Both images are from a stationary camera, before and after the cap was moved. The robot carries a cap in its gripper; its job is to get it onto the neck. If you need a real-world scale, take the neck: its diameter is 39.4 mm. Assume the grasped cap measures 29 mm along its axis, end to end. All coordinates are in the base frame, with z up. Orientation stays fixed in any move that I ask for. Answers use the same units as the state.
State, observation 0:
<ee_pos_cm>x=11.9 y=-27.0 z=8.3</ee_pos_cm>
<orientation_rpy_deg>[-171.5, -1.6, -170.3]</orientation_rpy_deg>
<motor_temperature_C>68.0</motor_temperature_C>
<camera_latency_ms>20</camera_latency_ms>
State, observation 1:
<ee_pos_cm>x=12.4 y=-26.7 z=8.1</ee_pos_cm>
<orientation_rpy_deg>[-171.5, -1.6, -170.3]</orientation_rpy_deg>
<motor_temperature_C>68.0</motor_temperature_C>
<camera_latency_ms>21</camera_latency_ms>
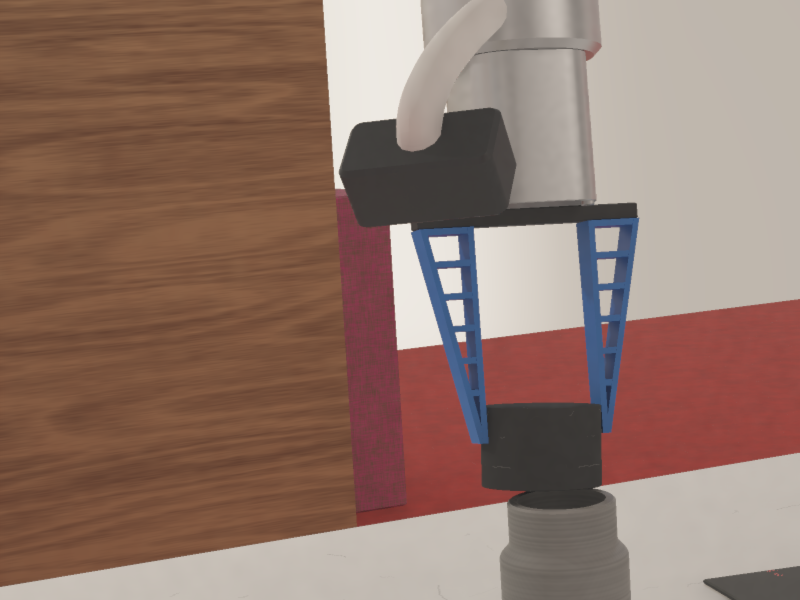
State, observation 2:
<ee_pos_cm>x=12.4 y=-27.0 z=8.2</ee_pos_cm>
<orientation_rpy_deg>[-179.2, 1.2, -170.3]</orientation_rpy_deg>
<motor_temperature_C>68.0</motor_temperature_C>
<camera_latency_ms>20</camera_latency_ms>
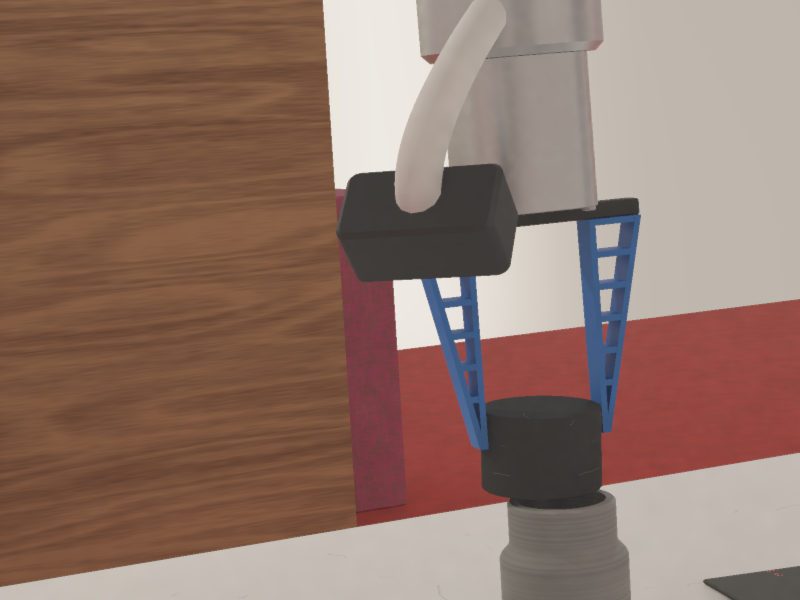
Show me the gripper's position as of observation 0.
x=11.9 y=-27.0 z=8.3
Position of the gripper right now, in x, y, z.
x=12.4 y=-27.0 z=8.2
